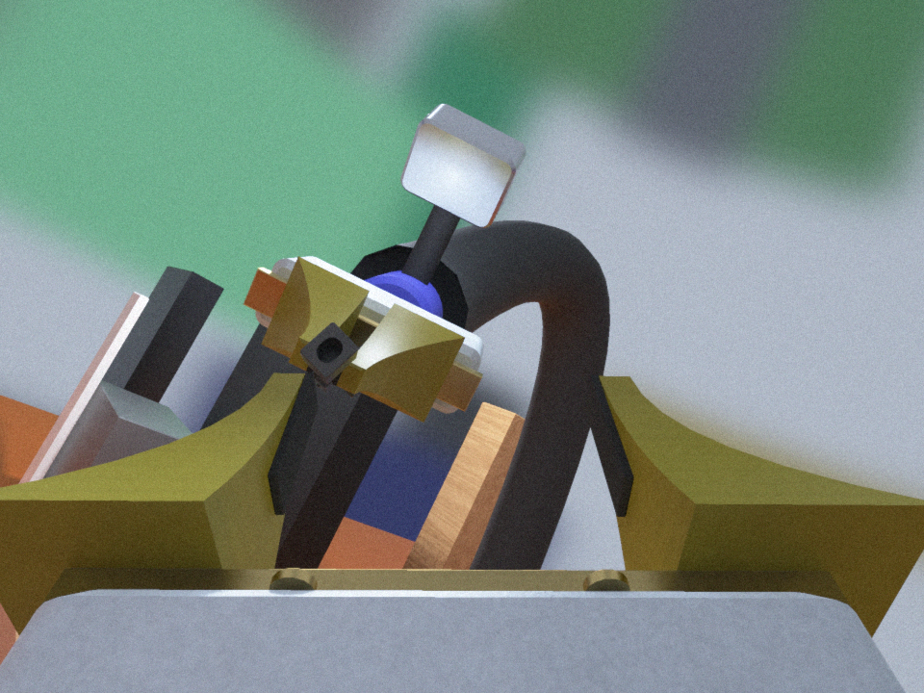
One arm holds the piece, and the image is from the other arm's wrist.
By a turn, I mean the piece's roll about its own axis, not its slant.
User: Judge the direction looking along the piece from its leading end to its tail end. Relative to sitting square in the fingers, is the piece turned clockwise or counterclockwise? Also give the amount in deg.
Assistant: clockwise, 20°

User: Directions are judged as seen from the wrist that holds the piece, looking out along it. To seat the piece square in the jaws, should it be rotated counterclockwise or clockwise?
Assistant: clockwise
